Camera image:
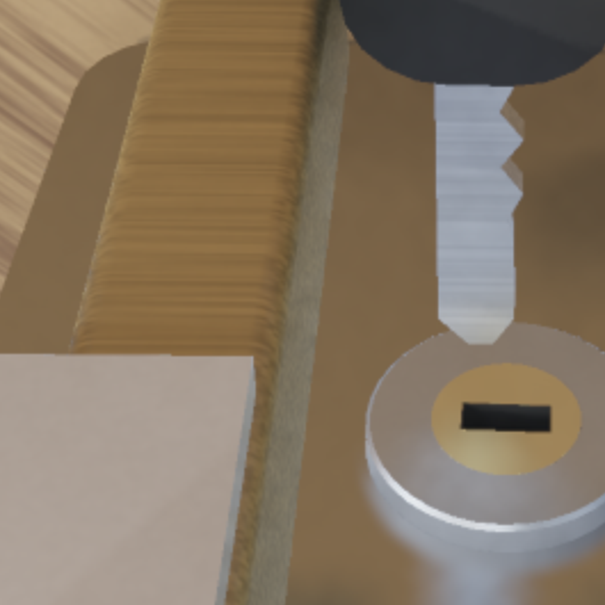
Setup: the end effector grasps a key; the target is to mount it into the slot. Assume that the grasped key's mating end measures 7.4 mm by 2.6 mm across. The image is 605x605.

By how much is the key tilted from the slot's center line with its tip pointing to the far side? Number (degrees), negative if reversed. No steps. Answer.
0
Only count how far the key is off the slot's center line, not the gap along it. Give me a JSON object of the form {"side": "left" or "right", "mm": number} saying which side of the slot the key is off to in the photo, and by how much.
{"side": "left", "mm": 2}
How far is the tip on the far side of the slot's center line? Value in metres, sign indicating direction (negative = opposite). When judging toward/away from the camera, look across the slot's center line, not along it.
0.004
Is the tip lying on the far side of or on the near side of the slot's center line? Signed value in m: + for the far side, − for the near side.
0.004
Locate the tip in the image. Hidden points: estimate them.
(480, 333)
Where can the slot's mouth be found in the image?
(506, 417)
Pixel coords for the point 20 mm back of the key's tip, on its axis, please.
(481, 158)
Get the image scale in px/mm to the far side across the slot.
8.4
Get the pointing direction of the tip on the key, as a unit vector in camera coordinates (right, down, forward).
[-0.02, 0.80, 0.60]
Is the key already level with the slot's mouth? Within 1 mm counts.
no
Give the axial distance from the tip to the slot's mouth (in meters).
0.006
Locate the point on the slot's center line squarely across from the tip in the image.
(507, 368)
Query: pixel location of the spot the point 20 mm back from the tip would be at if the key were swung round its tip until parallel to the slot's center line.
(481, 158)
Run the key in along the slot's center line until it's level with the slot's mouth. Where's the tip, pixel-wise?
(480, 382)
